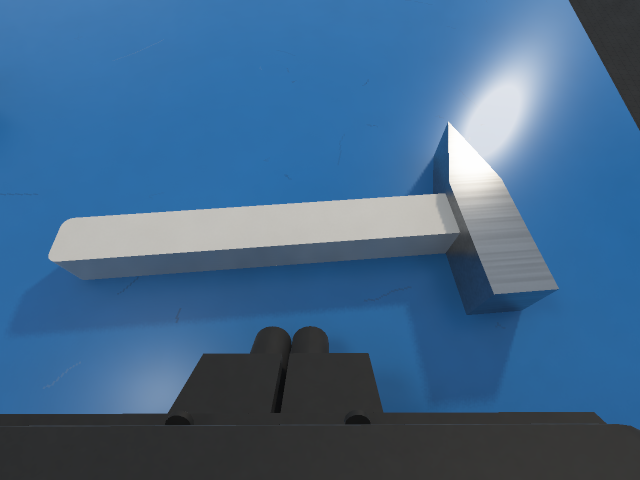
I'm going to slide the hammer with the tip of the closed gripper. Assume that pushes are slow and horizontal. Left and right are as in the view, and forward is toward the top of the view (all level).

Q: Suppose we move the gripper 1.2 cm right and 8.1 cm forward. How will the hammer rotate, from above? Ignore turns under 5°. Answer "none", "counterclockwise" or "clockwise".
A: clockwise

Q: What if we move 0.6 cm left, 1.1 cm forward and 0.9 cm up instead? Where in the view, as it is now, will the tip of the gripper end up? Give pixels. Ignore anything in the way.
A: (273, 303)

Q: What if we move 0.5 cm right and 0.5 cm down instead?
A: (306, 345)
